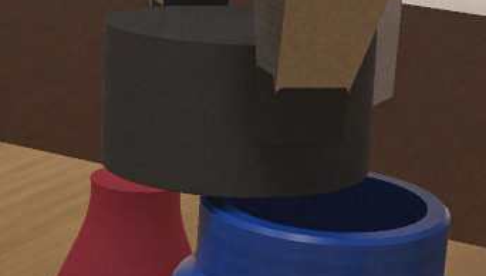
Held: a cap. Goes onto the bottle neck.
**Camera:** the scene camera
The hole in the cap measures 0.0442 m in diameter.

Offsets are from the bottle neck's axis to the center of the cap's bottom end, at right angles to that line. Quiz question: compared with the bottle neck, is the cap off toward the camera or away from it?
Away from it
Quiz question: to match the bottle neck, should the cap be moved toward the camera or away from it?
Toward it
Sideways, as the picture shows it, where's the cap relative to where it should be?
Too far left
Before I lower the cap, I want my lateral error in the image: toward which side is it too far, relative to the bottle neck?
The left.
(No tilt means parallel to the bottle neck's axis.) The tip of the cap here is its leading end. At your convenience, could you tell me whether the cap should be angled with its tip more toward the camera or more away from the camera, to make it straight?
Away
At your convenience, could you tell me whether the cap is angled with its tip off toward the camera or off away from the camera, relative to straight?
Toward
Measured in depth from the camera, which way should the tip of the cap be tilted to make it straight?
Away from the camera
